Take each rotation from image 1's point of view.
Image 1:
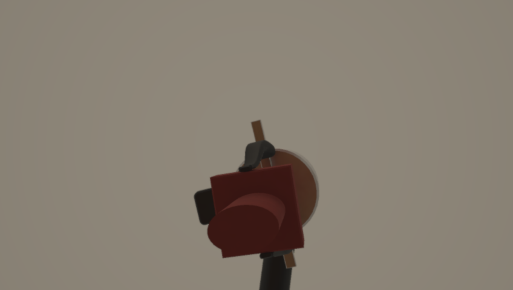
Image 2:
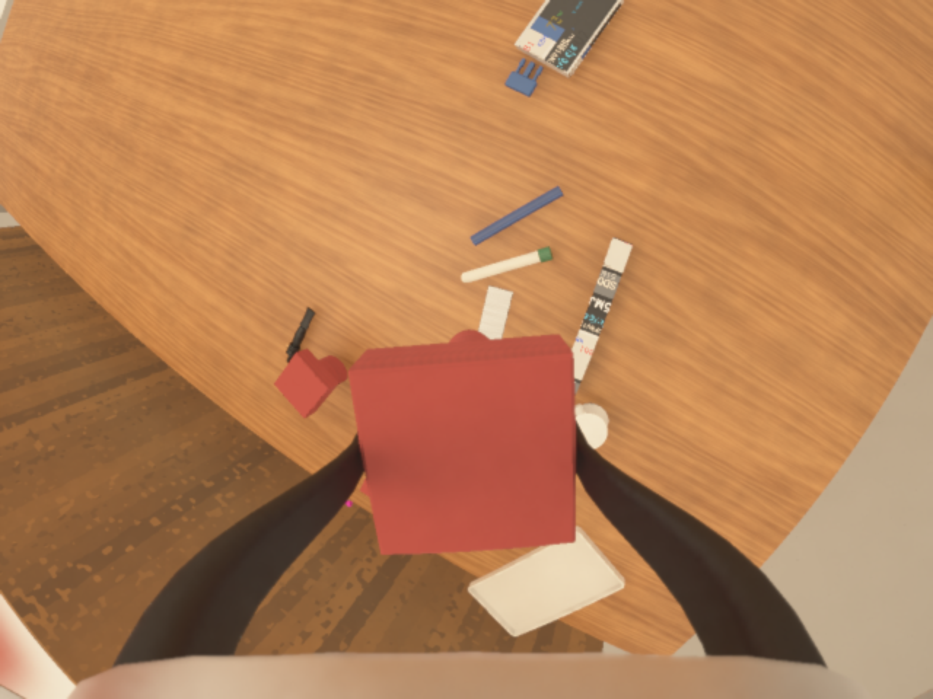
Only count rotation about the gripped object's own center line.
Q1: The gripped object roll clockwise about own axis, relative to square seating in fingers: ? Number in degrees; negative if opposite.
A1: 5
